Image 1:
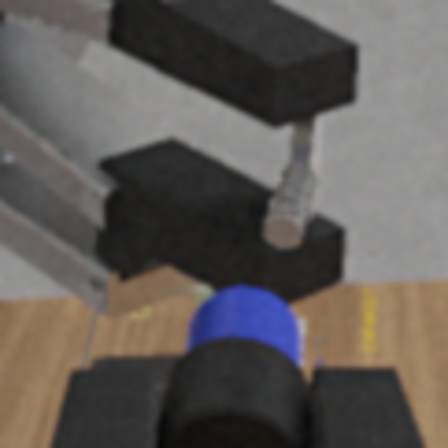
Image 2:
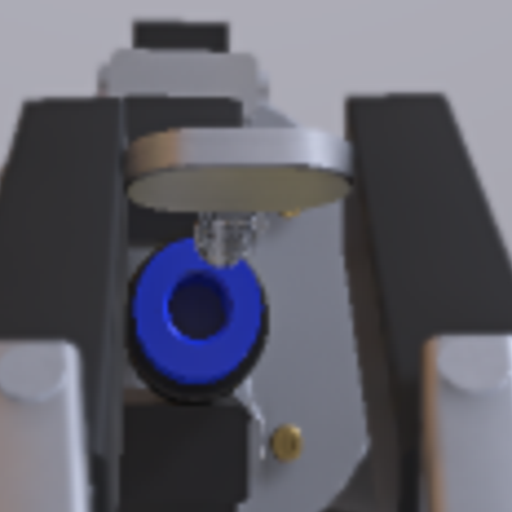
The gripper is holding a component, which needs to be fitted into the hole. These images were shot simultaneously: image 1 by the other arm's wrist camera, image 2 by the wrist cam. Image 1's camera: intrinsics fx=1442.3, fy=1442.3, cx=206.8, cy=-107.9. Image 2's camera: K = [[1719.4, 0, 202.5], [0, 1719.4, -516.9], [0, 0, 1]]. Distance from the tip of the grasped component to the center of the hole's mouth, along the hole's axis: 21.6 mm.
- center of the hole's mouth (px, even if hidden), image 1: (244, 338)
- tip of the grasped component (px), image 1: (282, 232)
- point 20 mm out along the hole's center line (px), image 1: (252, 247)
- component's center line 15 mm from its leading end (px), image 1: (299, 175)
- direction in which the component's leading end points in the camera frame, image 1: [-0.20, 0.29, -0.93]
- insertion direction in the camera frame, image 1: [-0.08, 0.27, -0.96]
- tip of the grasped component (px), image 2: (221, 240)
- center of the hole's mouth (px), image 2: (198, 306)
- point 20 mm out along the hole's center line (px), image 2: (204, 285)
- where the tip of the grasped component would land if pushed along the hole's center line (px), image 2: (213, 267)
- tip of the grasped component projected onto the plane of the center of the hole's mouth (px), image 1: (277, 328)
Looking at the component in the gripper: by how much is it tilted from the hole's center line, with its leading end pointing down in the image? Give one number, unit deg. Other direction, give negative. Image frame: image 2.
+7
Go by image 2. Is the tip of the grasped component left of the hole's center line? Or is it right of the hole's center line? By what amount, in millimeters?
1.5 mm right
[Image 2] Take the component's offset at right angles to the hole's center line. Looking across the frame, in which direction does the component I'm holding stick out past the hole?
To the right.
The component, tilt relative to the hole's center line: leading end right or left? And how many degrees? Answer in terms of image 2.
2 degrees left
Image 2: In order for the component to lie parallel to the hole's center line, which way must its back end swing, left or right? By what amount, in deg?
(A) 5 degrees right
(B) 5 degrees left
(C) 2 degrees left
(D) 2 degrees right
C
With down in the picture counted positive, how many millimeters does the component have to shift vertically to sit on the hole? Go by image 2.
3.6 mm
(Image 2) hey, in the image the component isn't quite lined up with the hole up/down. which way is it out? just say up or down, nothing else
up
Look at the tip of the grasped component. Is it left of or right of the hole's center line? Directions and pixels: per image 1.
right
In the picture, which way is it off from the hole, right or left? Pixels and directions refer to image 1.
right
